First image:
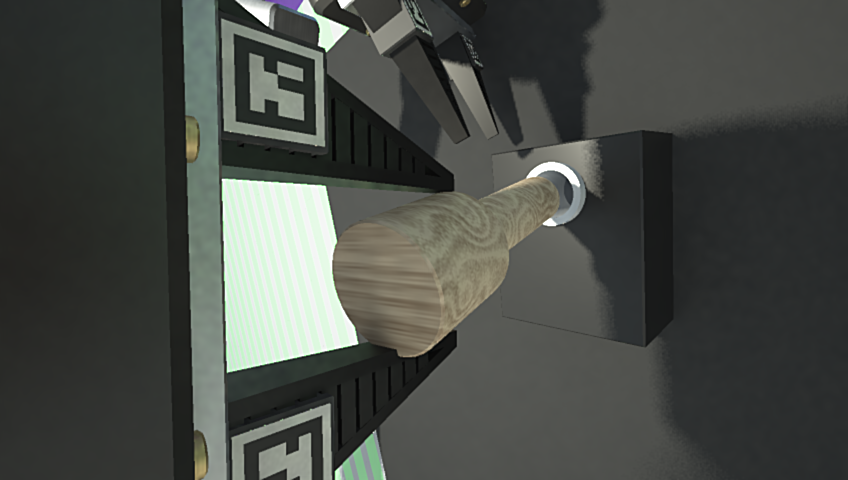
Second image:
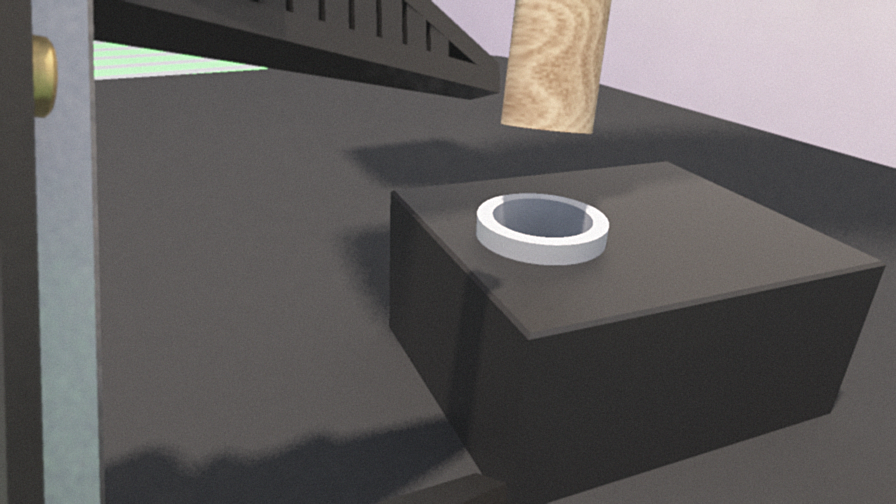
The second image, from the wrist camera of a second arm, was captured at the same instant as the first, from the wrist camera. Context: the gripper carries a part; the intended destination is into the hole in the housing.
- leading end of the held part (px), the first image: (536, 199)
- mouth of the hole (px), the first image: (549, 194)
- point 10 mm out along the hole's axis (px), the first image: (536, 196)
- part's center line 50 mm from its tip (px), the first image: (469, 239)
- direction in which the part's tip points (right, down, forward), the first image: [0.57, -0.29, 0.77]
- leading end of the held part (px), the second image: (546, 128)
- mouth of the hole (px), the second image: (542, 216)
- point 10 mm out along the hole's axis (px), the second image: (548, 166)
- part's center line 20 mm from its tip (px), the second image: (561, 14)
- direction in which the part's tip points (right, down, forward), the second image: [-0.10, 0.97, 0.23]
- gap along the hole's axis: 16 mm
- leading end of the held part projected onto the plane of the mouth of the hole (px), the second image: (537, 209)
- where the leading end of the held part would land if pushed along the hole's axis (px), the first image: (558, 196)
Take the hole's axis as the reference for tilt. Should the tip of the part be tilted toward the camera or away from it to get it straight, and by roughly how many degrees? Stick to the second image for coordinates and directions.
Away from the camera, 13°
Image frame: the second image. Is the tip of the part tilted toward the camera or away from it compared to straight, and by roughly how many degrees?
Toward the camera, 13°
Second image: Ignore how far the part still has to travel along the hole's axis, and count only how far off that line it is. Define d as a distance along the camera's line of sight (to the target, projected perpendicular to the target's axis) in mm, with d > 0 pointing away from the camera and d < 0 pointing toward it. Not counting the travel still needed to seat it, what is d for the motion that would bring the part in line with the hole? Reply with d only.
-3
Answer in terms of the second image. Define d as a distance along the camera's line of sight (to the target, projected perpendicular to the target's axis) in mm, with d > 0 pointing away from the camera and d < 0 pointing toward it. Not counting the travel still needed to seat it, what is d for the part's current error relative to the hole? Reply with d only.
3
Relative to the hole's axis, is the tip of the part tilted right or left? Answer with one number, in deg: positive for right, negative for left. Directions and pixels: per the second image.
-1
